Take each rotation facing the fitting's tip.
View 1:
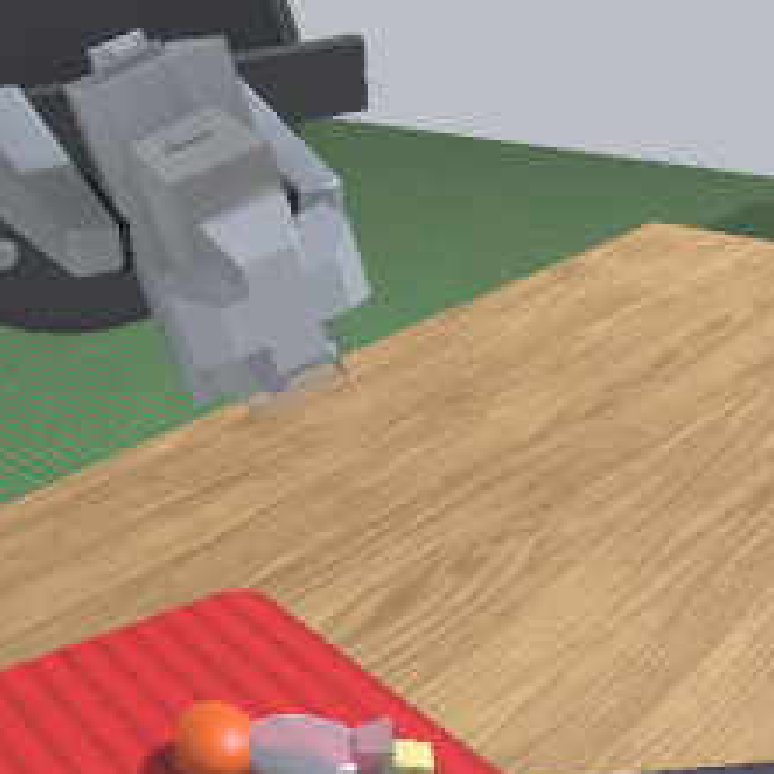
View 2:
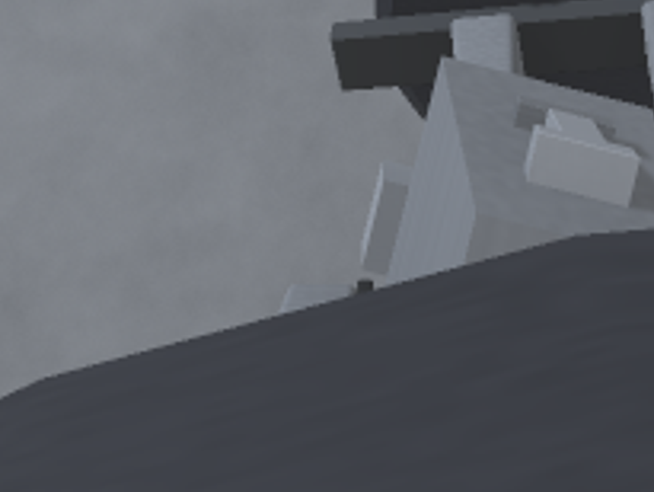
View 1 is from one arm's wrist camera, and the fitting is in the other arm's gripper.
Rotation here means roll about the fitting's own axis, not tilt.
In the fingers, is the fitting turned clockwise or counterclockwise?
counterclockwise
